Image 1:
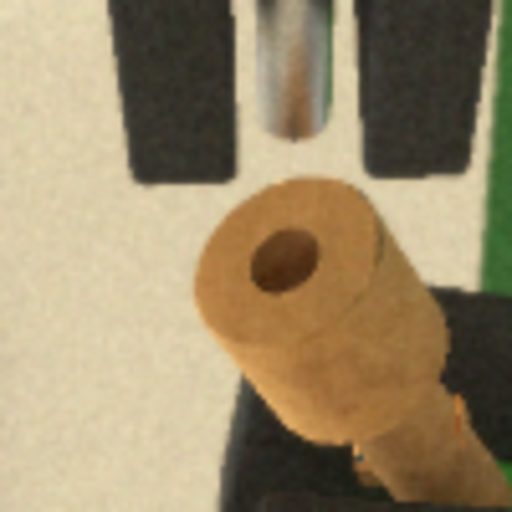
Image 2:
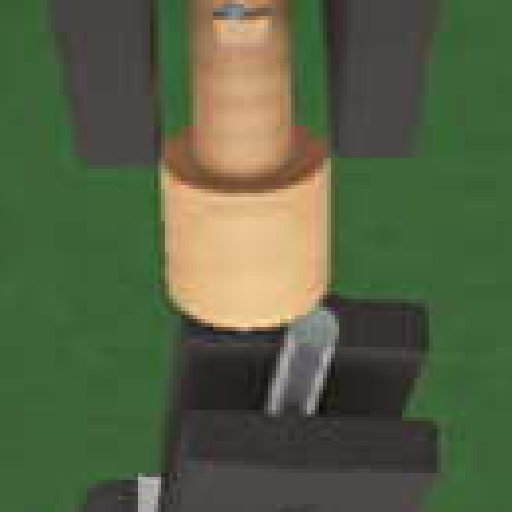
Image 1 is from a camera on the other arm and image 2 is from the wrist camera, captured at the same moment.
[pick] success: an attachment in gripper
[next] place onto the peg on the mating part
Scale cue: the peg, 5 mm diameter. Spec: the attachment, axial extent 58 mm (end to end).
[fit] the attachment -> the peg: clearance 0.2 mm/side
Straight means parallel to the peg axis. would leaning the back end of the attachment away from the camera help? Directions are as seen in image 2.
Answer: no
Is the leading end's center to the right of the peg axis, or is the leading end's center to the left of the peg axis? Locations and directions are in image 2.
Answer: left
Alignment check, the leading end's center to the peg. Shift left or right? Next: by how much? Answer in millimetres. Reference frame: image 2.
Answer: right, 7 mm
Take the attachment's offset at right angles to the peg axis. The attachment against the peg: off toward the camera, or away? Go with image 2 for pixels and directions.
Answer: toward the camera
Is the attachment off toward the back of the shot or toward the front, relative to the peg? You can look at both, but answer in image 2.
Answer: Toward the front
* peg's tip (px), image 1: (294, 109)
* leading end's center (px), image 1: (284, 260)
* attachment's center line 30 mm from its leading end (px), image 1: (433, 463)
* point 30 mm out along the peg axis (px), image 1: (293, 312)
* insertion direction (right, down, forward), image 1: [0.01, -0.33, -0.95]
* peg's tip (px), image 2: (313, 326)
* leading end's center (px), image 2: (248, 285)
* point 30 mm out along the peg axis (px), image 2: (374, 124)
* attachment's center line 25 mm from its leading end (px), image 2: (240, 26)
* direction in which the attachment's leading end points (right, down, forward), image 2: [0.02, 0.78, 0.63]
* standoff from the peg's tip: 8 mm
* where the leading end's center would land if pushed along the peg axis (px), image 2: (238, 330)
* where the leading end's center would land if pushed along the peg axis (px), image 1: (284, 205)
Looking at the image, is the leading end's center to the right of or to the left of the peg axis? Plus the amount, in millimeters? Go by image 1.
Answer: left, 1 mm
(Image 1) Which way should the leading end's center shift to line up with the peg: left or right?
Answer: right
